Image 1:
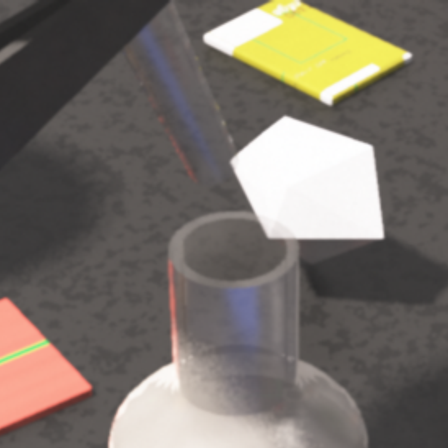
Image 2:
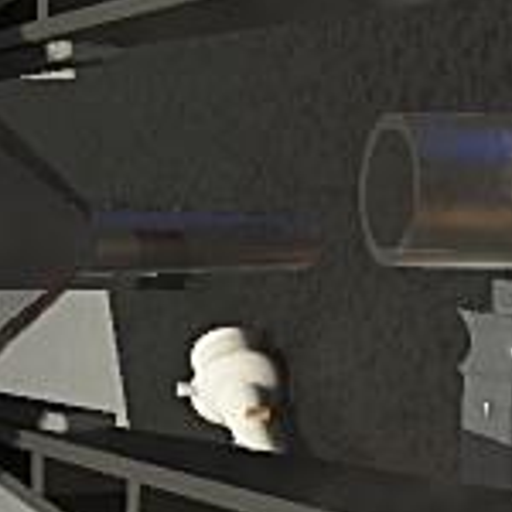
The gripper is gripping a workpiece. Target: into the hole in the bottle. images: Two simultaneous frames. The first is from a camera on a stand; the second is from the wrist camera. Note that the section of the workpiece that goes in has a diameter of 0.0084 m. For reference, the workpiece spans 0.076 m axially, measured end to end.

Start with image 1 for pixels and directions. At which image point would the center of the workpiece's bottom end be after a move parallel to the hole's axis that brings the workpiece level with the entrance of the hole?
(216, 226)

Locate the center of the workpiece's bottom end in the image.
(215, 167)

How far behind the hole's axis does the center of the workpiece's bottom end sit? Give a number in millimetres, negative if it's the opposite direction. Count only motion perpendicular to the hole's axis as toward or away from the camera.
5

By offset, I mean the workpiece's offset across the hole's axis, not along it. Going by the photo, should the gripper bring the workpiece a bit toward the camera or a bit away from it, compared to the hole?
A bit toward the camera, 5 mm.

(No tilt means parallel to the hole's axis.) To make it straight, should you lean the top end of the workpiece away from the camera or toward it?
away

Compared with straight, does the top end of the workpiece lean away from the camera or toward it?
toward

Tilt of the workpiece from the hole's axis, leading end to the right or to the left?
Right

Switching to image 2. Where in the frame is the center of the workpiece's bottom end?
(302, 238)

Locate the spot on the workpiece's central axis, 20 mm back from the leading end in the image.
(151, 237)

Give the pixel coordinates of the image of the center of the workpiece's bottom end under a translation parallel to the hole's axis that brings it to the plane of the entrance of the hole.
(384, 239)

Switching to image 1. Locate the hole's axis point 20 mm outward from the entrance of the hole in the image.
(230, 117)

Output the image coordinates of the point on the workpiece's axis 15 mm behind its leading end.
(174, 83)

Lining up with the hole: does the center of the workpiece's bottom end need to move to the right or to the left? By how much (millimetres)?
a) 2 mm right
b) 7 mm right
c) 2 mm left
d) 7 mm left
a

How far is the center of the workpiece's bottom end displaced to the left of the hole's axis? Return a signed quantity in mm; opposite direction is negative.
2

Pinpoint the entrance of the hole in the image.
(233, 248)

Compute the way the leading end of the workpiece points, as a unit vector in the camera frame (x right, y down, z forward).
[0.32, 0.60, 0.73]

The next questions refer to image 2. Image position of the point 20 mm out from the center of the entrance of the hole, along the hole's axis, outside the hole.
(210, 186)

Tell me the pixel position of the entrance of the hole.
(388, 189)
